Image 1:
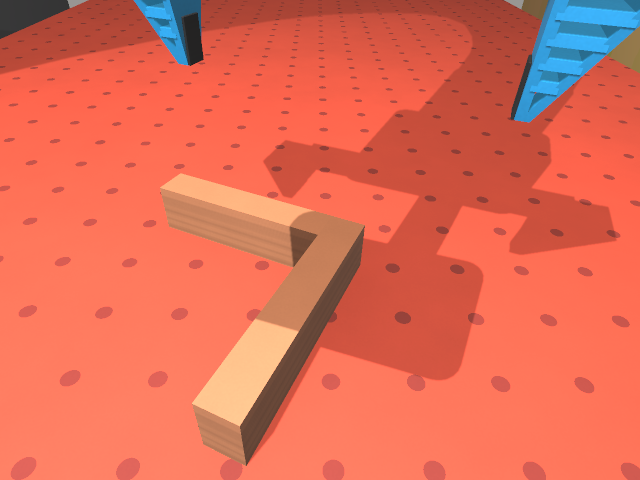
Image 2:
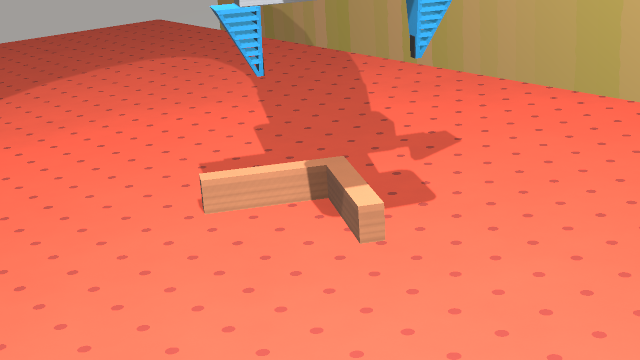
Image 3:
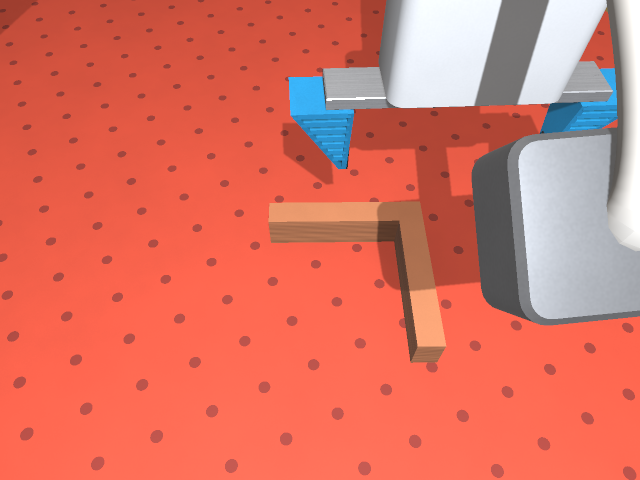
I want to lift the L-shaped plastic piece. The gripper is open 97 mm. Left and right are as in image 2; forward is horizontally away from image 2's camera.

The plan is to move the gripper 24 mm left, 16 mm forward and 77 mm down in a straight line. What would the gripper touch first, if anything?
The L-shaped plastic piece
